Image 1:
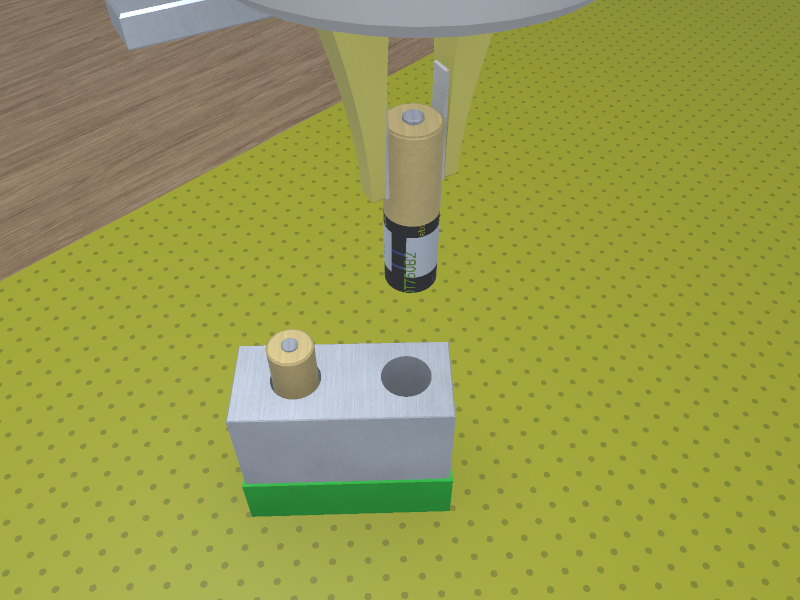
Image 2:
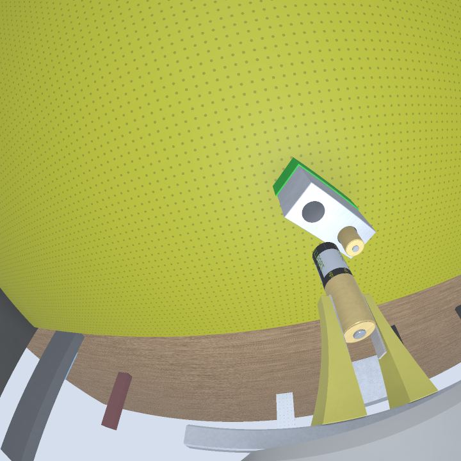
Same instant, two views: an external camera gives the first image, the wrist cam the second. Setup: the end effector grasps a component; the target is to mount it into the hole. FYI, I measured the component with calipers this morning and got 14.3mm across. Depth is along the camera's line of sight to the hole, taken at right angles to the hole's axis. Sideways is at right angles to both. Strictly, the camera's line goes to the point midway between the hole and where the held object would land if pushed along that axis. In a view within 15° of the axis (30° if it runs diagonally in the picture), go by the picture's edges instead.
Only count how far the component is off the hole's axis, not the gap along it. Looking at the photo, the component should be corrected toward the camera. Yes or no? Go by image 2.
Yes

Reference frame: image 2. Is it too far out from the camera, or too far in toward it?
Too far out from the camera, 0.9 mm.

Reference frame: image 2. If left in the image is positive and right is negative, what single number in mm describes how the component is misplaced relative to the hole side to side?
+4.4 mm

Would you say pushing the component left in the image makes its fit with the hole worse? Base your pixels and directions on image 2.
Yes

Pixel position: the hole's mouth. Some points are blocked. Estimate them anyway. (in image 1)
(406, 375)

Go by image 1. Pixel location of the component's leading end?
(410, 275)

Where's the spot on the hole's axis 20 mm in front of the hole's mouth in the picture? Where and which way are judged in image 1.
(406, 334)

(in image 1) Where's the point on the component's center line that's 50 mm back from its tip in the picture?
(413, 119)

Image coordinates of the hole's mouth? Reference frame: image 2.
(313, 212)

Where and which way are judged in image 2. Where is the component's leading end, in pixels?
(325, 253)

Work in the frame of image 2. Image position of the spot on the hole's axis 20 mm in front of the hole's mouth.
(321, 227)

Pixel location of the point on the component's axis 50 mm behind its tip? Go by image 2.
(359, 332)

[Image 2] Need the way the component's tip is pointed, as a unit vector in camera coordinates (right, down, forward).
[0.05, -0.51, 0.86]

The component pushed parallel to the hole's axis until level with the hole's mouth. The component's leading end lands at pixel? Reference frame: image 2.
(308, 216)

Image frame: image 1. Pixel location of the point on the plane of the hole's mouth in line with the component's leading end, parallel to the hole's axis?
(409, 364)

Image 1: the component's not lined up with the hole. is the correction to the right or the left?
to the left

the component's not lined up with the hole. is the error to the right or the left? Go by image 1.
to the right

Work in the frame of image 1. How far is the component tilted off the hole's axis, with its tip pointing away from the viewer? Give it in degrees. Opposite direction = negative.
+1
